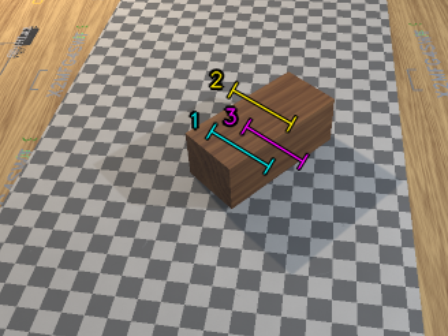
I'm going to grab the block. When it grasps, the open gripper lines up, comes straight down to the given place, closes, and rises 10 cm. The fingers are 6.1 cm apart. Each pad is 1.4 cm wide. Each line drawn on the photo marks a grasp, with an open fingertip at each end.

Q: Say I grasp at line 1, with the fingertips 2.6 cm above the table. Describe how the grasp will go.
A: It's held firmly, and lifts cleanly.
